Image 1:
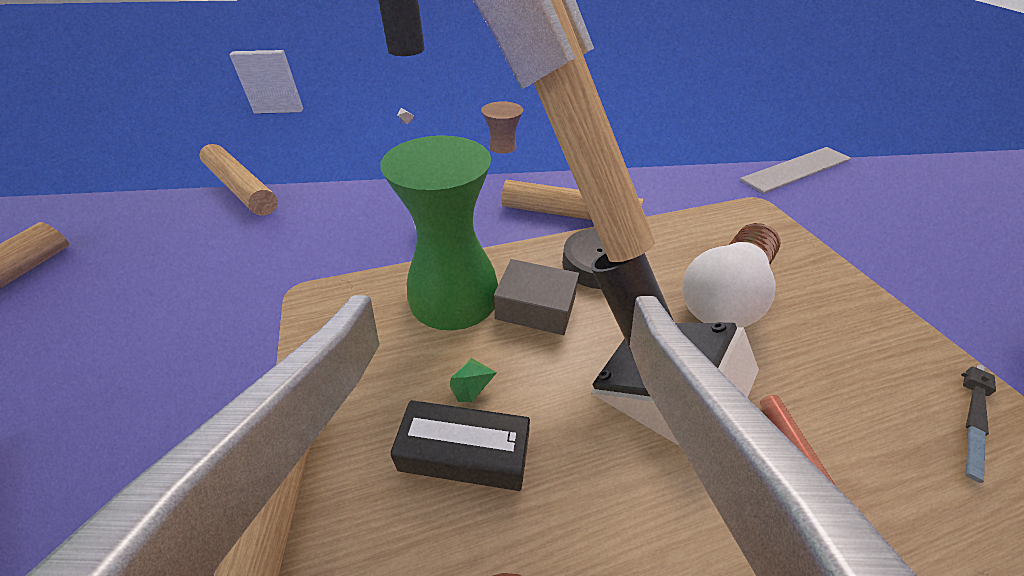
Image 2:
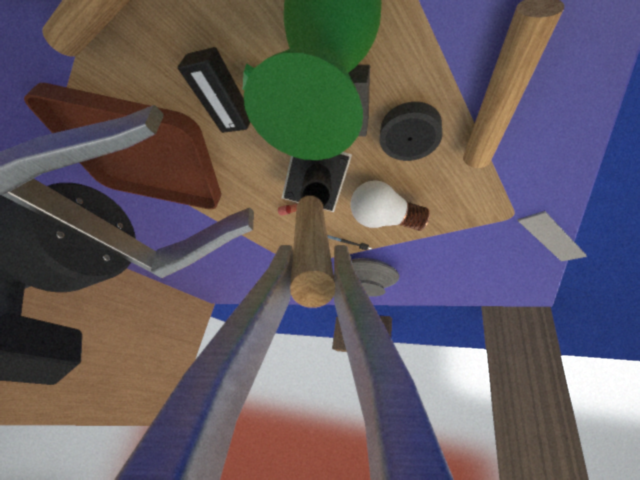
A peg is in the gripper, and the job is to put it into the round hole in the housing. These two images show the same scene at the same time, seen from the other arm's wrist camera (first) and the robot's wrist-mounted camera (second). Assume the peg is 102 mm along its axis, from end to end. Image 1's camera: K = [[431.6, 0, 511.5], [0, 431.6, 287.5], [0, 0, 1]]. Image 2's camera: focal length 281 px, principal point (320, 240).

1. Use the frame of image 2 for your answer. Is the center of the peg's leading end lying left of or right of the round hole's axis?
Left

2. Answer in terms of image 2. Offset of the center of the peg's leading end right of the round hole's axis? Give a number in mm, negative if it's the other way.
-3.8

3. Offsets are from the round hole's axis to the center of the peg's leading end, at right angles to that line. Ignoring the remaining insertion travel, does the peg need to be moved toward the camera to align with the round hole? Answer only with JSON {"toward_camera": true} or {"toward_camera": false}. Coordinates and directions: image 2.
{"toward_camera": true}

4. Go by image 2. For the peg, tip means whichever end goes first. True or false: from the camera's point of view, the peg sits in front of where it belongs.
False
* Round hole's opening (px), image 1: (615, 256)
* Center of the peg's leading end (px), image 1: (631, 250)
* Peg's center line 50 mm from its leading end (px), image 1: (586, 140)
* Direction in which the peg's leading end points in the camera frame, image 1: [0.44, 0.86, 0.28]
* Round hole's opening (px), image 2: (316, 195)
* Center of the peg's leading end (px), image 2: (309, 208)
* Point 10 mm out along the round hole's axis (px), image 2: (315, 199)
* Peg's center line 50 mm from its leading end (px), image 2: (311, 237)
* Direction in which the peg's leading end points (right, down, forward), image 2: [-0.05, -0.46, 0.89]
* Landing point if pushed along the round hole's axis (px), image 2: (309, 207)
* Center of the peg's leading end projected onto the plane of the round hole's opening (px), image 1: (634, 256)
